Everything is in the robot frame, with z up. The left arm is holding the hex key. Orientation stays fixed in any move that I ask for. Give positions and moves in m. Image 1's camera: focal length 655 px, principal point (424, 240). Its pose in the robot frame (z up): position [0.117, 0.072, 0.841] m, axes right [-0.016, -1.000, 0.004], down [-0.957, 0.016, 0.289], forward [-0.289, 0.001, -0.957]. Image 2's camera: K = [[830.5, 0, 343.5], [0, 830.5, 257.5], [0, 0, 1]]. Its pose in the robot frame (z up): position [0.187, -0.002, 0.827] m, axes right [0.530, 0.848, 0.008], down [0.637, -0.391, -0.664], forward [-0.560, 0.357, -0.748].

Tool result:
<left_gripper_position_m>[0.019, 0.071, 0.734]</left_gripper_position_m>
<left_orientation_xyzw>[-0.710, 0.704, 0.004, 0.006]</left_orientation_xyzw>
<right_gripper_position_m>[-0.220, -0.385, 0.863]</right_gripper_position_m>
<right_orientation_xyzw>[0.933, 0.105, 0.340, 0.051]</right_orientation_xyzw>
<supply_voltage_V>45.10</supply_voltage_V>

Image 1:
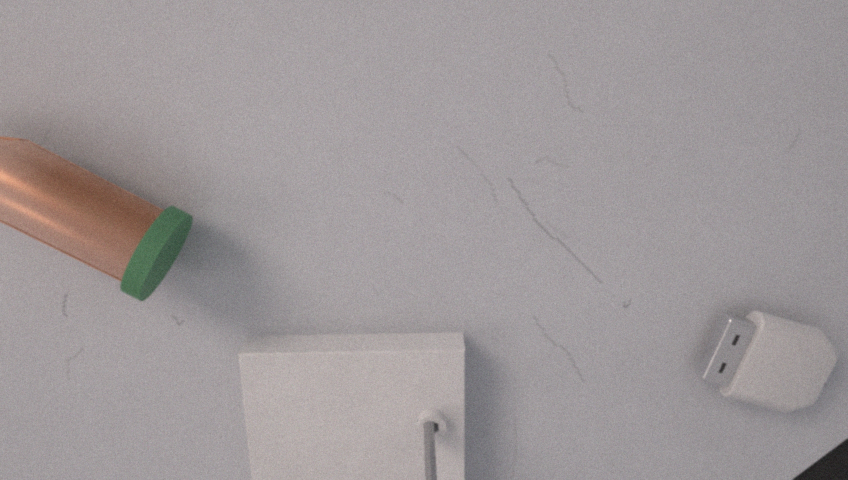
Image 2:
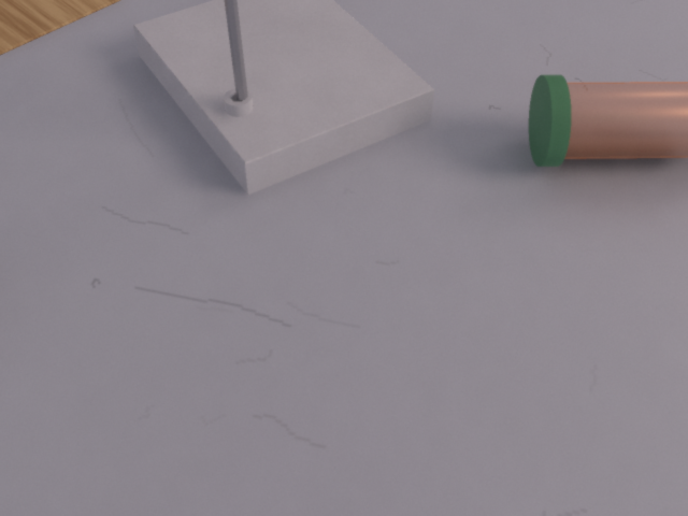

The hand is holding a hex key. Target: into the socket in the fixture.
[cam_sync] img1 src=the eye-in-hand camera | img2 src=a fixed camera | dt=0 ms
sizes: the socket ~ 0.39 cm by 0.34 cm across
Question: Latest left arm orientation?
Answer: [-0.710, 0.704, 0.004, 0.006]

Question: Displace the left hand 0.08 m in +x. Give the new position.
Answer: [0.099, 0.071, 0.734]

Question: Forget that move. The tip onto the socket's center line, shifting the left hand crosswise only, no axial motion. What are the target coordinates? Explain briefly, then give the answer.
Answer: Now at [0.019, 0.071, 0.734]
Move by [-0.001, -0.001, 0.000]
x: 0.019 - 0.001 = 0.018
y: 0.071 - 0.001 = 0.070
z: 0.734 + 0.000 = 0.734
=> [0.018, 0.070, 0.734]
